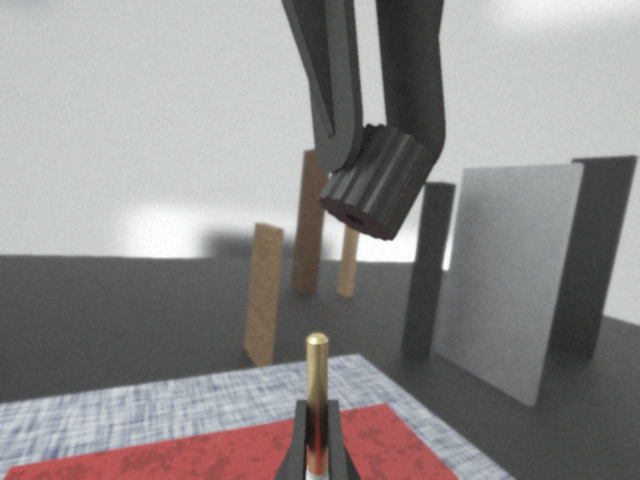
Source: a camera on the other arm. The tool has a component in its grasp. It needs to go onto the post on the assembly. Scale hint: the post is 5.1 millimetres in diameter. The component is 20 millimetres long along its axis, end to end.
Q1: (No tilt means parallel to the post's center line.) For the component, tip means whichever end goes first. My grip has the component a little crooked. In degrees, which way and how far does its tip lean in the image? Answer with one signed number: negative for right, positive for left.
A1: 28°

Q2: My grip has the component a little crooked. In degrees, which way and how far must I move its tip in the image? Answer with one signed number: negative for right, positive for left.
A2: -28°

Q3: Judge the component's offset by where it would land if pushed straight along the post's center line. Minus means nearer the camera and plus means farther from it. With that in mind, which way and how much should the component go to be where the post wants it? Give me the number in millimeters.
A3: -5.7 mm

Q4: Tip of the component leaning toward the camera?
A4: Yes

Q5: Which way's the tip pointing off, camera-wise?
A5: Toward the camera.

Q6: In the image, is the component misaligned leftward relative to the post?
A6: No

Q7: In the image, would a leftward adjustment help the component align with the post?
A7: Yes

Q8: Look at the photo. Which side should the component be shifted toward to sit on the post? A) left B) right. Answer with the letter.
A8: A
